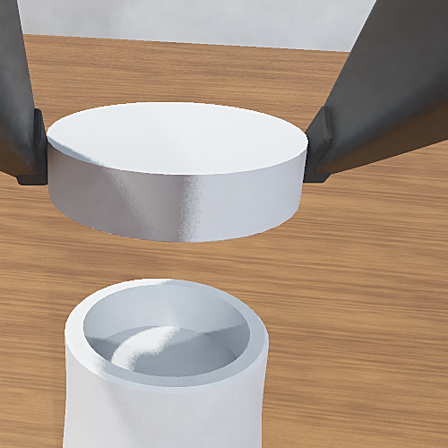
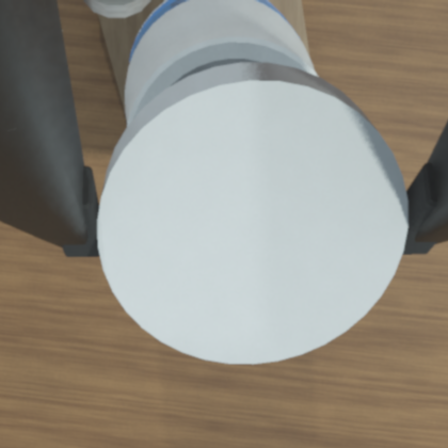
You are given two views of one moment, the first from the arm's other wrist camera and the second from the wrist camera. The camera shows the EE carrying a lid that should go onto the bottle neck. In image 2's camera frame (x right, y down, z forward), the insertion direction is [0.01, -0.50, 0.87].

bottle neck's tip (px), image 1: [165, 325]
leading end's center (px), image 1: [171, 190]
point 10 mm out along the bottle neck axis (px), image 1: [166, 286]
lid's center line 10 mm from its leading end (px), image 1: [173, 142]
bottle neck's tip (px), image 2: [231, 148]
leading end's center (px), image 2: [244, 207]
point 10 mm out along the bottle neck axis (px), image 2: [235, 164]
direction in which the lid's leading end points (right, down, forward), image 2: [0.02, -0.50, 0.86]
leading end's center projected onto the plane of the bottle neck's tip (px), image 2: [230, 148]
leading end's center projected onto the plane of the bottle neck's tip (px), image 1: [166, 325]
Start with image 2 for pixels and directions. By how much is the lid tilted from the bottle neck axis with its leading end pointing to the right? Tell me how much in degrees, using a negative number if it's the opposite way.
0
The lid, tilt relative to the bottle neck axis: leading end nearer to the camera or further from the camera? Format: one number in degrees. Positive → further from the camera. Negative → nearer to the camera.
0
